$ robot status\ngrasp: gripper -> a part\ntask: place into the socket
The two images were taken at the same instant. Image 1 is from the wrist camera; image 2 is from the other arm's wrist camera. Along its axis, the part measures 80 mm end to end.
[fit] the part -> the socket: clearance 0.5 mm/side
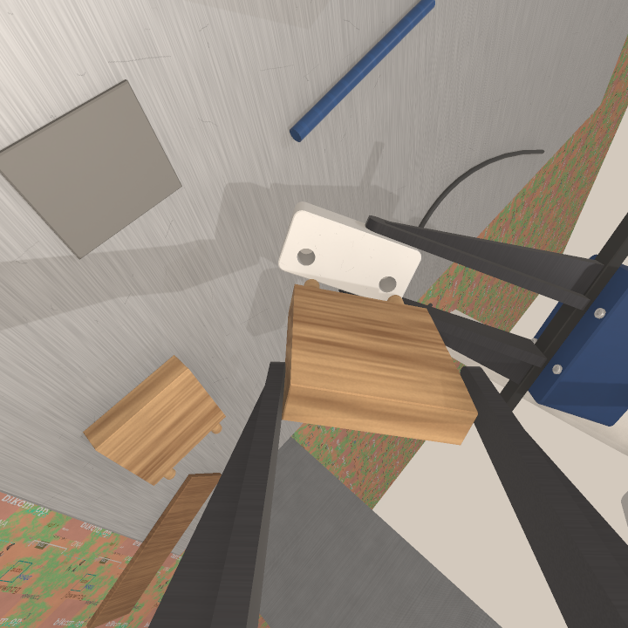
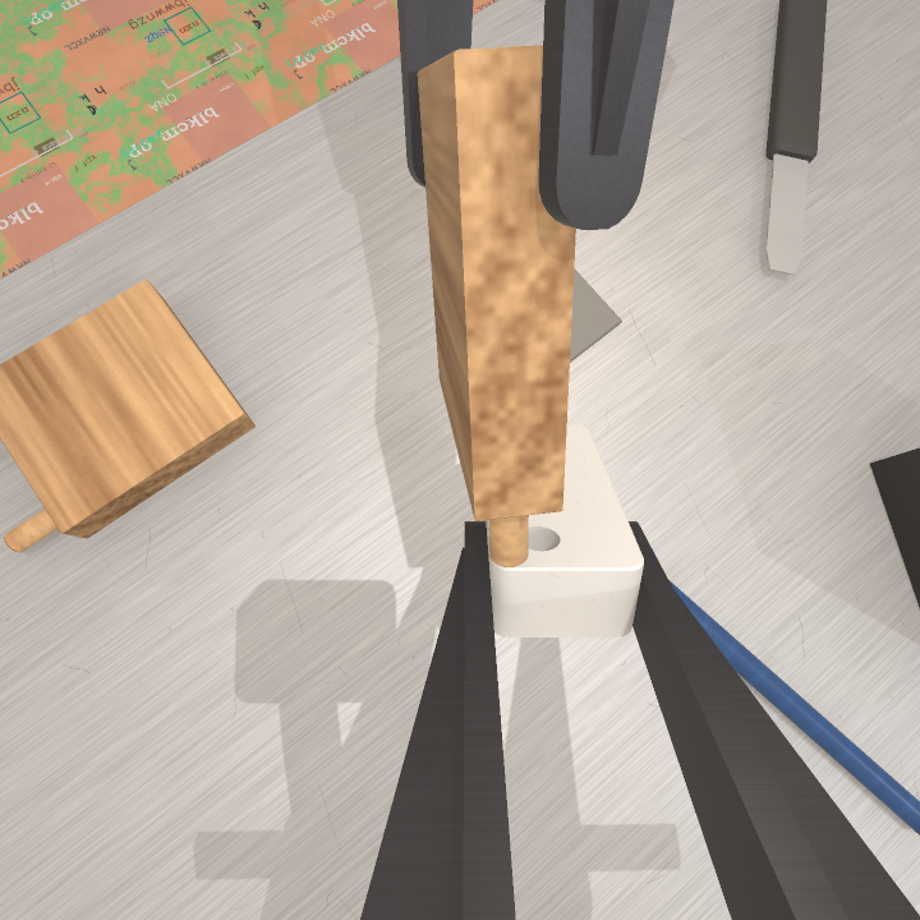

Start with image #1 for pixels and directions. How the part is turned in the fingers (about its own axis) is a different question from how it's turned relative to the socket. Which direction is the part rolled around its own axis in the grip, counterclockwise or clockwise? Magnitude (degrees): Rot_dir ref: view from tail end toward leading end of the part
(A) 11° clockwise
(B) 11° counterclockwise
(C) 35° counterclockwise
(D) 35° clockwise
A
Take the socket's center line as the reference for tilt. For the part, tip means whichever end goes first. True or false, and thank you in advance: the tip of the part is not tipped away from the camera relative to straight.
True
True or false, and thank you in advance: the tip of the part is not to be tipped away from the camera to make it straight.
False
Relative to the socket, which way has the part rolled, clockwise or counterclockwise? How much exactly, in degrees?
counterclockwise, 7°
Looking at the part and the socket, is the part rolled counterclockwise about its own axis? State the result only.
yes
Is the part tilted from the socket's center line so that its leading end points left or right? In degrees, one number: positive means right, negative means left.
0
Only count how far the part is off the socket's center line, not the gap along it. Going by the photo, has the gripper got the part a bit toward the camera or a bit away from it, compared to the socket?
A bit away from the camera, 11.3 mm.
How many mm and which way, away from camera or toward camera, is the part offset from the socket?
11.3 mm away from the camera.
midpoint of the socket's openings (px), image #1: x=347, y=271
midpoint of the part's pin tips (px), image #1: x=353, y=293
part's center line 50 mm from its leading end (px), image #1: x=367, y=357
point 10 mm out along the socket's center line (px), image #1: x=349, y=279
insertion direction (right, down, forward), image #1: [-0.01, -0.46, 0.89]
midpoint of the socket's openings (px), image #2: x=529, y=485
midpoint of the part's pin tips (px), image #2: x=490, y=497
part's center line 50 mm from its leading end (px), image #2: x=484, y=263
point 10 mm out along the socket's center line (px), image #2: x=531, y=446
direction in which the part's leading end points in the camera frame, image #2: [0.05, 0.86, 0.52]
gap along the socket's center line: 1.0 mm
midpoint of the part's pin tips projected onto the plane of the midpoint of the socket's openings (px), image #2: x=490, y=501
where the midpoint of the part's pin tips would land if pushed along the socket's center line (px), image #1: x=353, y=292
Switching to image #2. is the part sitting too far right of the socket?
no
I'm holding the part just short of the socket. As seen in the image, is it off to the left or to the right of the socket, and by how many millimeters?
To the left, 8.4 mm
